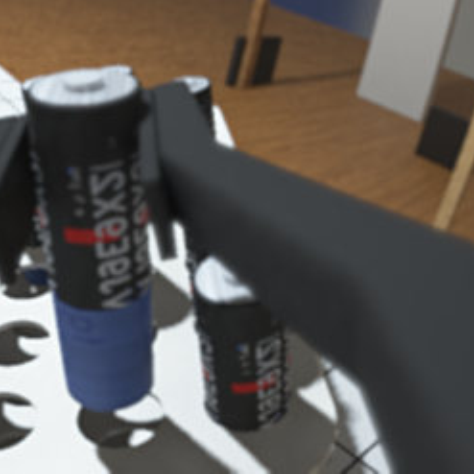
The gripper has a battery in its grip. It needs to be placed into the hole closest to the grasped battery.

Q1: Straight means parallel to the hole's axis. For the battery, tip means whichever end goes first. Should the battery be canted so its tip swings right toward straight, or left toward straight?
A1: Right

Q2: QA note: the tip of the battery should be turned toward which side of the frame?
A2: Right
